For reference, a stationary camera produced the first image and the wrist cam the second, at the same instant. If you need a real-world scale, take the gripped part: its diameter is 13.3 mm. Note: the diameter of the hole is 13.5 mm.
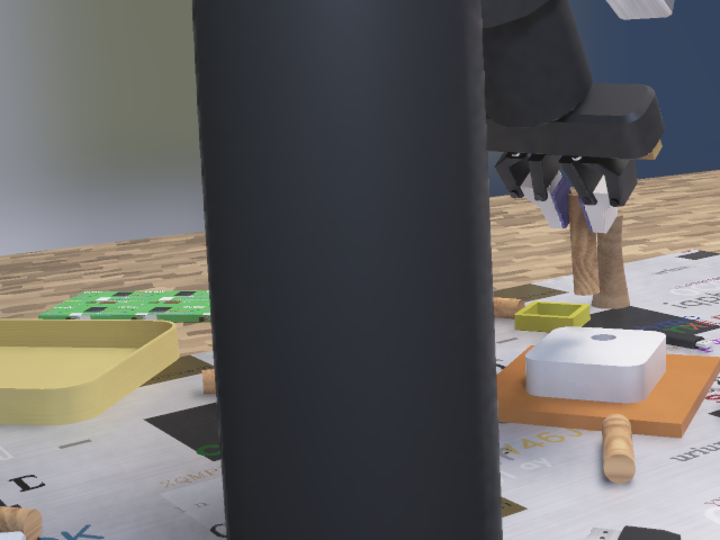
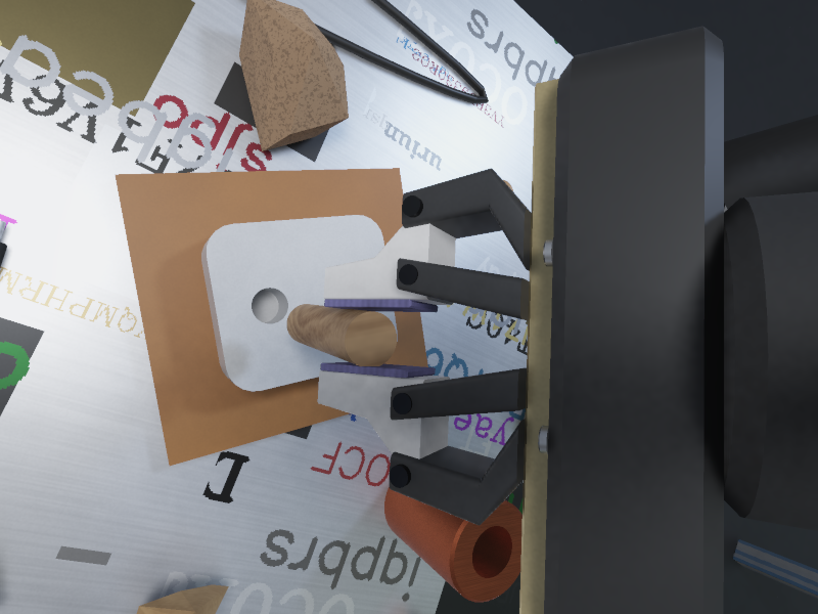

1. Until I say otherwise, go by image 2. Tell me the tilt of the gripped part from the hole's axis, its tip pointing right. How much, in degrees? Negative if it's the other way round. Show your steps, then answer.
Tip at (306, 323)
50 mm back along its center line: (366, 338)
If it were straight, that would be at (366, 329)
The difference has a component of 0.1 px left
At about 3.87 px/mm, that's 0.1 / 3.87 = 0.0 mm
Its back end leans asin(0.0 / 50) = 0° that way
So: 0
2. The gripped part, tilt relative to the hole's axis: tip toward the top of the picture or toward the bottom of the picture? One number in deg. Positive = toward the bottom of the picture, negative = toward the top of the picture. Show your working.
Tip at (306, 323)
50 mm back along its center line: (366, 338)
If it were straight, that would be at (366, 329)
The difference has a component of 9.7 px toward the bottom of the picture
At about 4.2 px/mm, that's 9.7 / 4.2 = 2.3 mm
Its back end leans asin(2.3 / 50) = 3° that way, so its tip points toward the top of the picture
So: -3
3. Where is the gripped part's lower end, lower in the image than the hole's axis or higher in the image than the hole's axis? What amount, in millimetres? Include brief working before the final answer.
Tip at (306, 323), hole at (270, 305)
Gap along the axis ≈ 25.3 mm
Pushed straight in, it lands at (287, 322)
Its miss has a component of 16.4 px toward the bottom of the picture
Scale that way ≈ 2.66 px/mm
Offset = 16.4 / 2.66 = 6.2 mm
So: lower, 6.2 mm
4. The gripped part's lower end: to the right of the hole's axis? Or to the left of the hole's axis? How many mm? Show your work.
Tip at (306, 323), hole at (270, 305)
Gap along the axis ≈ 25.3 mm
Pushed straight in, it lands at (287, 322)
Its miss has a component of 17.4 px right
Scale that way ≈ 2.69 px/mm
Offset = 17.4 / 2.69 = 6.5 mm
So: right, 6.5 mm
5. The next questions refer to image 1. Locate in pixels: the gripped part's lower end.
(586, 292)
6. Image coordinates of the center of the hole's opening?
(603, 337)
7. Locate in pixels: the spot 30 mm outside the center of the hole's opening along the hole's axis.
(602, 282)
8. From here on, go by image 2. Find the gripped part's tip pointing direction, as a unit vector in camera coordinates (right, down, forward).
[-0.48, -0.04, 0.88]
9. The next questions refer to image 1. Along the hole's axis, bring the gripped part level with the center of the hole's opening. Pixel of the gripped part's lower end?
(587, 339)
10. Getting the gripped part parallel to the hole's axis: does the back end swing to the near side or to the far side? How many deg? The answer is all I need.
near side, 1 degree
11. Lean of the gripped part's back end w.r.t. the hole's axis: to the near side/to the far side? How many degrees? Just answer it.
far side, 1 degree
